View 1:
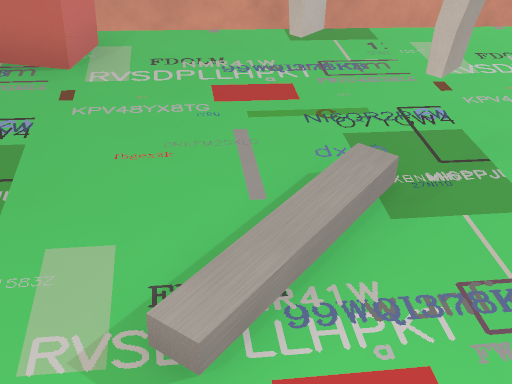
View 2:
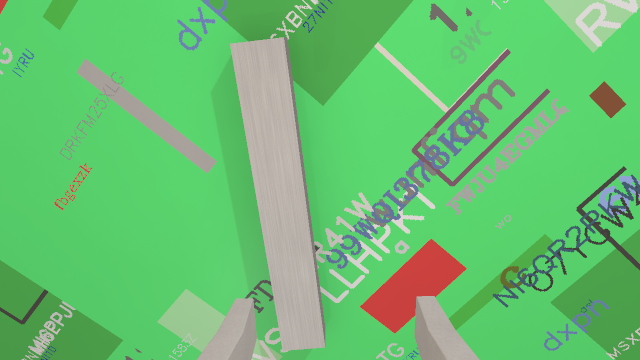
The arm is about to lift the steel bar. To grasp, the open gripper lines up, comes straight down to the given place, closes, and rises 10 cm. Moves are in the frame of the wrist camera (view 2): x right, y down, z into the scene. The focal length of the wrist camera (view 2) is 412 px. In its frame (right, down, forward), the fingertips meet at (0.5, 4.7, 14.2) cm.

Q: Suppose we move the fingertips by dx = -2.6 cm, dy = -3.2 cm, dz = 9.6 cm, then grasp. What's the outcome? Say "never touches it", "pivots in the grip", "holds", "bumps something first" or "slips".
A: holds
